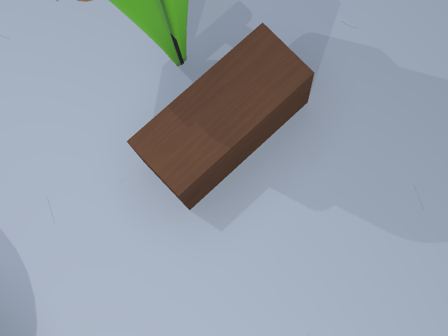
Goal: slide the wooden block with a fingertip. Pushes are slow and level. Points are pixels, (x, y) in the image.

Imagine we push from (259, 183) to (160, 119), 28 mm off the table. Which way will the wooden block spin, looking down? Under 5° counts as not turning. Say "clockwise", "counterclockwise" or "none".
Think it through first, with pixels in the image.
In the image, it goes mostly left.
The center of mass is at (224, 120). Projected to the push's height, it's at (223, 115).
The push's line passes below the center of mass.
Pushing left, below the center of mass, turns it clockwise.
Answer: clockwise
